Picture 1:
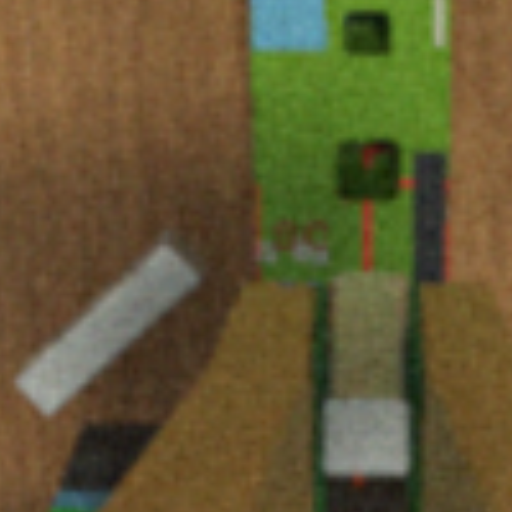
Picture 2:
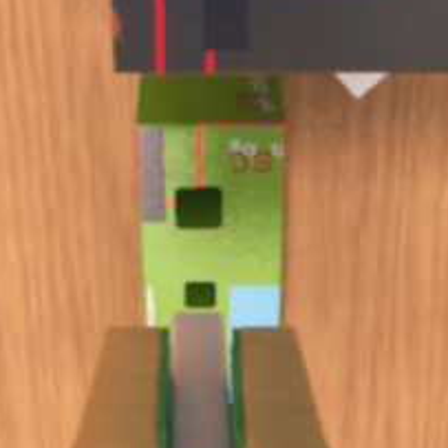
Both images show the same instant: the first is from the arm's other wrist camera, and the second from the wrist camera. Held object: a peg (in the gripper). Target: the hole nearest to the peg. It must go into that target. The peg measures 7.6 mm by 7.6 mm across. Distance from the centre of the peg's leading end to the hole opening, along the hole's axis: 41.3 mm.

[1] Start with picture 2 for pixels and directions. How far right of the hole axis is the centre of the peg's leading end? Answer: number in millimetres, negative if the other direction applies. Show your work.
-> Tip at (197, 333), hole at (199, 208)
Gap along the axis ≈ 41.3 mm
Pushed straight in, it lands at (196, 195)
Its miss has a component of 2.0 px left
Scale that way ≈ 5.68 px/mm
Offset = 2.0 / 5.68 = 0.4 mm
Answer: -0.4
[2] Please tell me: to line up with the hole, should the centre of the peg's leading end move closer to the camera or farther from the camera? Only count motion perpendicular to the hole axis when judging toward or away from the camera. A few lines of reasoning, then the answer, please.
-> Picture 2: tip at (197, 333), hole at (199, 208)
Picture 1: tip at (371, 305), hole at (368, 171)
Let g be the gap along the axis, d the offset away from picture 2's camera, and s the offset to the right in picture 2
s ≈ -0.4 mm
In picture 2 it looks 18.0 mm out along the axis: 0.49 g + 0.87 d = 18.0
In picture 1 it looks 14.6 mm out along the axis: 0.29 g - 0.96 d + 0.01 s = 14.6
Solving: g = 41.5 mm, d = -2.7 mm
Answer: Farther
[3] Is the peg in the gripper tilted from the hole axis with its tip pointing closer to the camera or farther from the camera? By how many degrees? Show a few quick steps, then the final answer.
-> If it were straight, the peg would be seen about 36° from end-on
It's seen about 35° from end-on
Its rear end leans 36 - 35 = 1° closer to the camera, so its tip points farther from the camera
Answer: 1 degree farther
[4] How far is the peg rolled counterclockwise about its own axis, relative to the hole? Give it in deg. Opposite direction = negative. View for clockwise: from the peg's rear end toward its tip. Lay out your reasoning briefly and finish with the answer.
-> Across its tip, its midline runs from (171, 333) to (223, 333)
Matched to the hole, that would run from (171, 333) to (223, 332)
So it's rolled about 1° clockwise
Answer: -1
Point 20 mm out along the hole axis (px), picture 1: (368, 220)
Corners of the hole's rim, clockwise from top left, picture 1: (335, 139), (401, 139), (401, 202), (336, 202)
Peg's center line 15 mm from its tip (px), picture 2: (199, 398)
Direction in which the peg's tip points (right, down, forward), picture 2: [-0.02, -0.55, 0.84]
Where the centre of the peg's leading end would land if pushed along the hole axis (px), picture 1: (371, 189)
